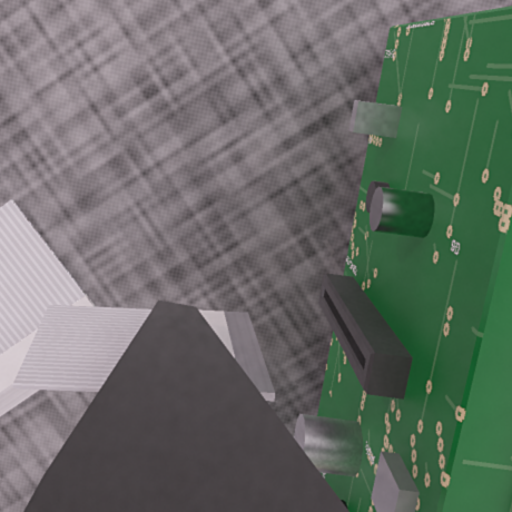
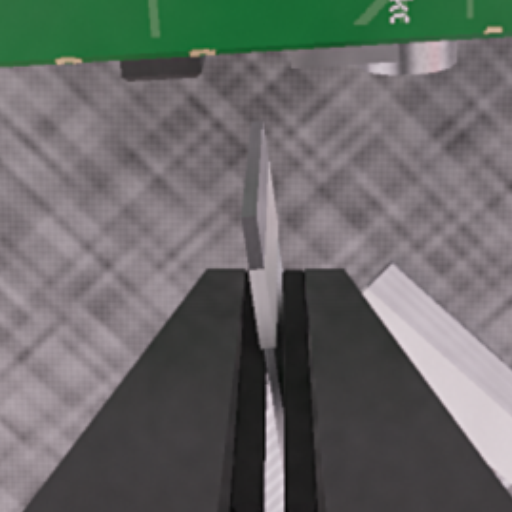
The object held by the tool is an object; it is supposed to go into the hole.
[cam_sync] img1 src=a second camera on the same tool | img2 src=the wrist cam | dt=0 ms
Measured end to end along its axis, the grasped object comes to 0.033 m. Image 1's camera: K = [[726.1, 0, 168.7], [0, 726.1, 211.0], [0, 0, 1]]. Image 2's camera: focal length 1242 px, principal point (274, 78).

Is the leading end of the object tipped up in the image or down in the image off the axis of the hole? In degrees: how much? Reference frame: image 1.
up, 5.0 degrees
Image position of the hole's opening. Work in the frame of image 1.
(340, 324)
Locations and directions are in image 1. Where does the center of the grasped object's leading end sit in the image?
(259, 350)
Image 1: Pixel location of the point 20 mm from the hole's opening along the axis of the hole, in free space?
(203, 305)
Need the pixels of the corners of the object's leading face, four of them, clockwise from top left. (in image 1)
(248, 312), (274, 392), (274, 400), (247, 319)
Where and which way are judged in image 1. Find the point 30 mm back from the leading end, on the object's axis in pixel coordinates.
(51, 341)
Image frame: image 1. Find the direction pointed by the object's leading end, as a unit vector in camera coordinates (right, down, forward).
[1.00, 0.05, 0.02]
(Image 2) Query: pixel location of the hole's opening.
(180, 31)
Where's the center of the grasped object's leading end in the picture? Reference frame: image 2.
(253, 162)
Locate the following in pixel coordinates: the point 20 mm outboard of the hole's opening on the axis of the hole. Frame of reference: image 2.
(199, 261)
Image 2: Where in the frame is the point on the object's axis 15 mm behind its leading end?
(278, 331)
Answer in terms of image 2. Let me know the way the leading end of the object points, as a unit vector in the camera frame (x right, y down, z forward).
[-0.14, -0.97, -0.19]
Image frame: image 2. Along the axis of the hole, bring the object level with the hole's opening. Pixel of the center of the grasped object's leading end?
(244, 30)
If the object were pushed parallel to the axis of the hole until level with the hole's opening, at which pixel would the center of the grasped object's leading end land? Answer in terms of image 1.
(335, 360)
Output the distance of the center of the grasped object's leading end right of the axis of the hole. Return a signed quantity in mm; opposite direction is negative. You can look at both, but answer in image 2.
5.1
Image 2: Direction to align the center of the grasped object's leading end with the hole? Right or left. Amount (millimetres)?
left, 5.1 mm
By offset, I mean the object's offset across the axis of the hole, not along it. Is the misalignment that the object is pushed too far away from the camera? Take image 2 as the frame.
No
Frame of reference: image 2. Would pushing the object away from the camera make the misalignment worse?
No
